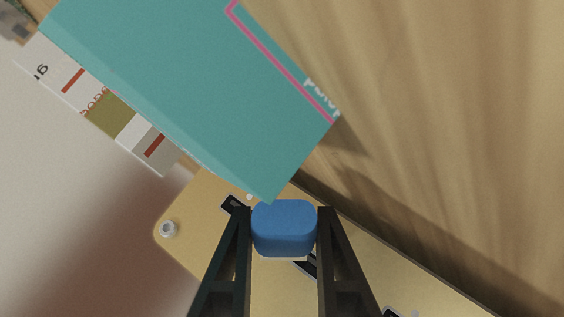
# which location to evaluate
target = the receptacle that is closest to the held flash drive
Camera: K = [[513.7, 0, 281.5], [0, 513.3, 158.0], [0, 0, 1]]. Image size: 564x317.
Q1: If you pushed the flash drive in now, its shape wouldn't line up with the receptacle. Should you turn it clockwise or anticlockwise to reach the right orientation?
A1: Turn it clockwise.
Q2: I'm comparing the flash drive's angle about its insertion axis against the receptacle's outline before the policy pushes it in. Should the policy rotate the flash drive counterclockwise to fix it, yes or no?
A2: No.
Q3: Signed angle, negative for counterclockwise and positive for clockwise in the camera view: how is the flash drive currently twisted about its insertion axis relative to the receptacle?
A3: -39°
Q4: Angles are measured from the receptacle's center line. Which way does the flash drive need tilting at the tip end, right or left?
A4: Right
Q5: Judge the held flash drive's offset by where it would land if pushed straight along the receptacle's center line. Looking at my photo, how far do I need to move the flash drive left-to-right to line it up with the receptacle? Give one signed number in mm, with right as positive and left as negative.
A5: +5 mm
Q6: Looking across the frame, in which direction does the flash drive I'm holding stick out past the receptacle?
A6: To the left.
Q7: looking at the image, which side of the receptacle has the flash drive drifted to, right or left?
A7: left
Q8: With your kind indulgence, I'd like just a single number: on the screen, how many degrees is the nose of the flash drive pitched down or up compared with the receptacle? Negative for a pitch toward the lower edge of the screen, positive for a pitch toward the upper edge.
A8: +2°
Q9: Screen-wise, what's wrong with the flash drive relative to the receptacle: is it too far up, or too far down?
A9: It's too far up on the screen.
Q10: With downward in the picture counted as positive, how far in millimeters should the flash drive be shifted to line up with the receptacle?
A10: +1 mm
